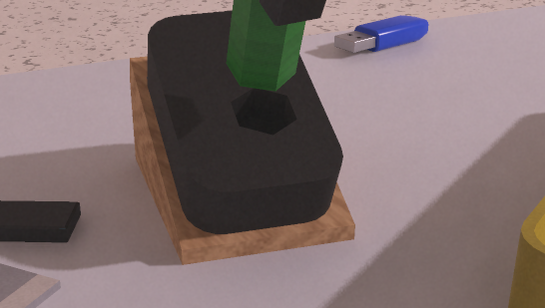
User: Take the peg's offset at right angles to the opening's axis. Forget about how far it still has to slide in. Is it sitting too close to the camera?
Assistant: No

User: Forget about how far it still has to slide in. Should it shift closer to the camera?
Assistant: Yes

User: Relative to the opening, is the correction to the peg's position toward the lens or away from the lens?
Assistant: Toward the lens

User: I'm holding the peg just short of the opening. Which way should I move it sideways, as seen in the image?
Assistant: Right.

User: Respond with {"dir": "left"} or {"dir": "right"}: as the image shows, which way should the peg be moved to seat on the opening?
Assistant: {"dir": "right"}

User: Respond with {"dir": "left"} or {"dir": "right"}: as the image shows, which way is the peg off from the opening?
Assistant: {"dir": "left"}

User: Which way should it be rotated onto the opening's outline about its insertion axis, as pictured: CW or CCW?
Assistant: CW

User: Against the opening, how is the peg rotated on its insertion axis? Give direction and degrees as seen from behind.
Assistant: Anticlockwise 9.0°
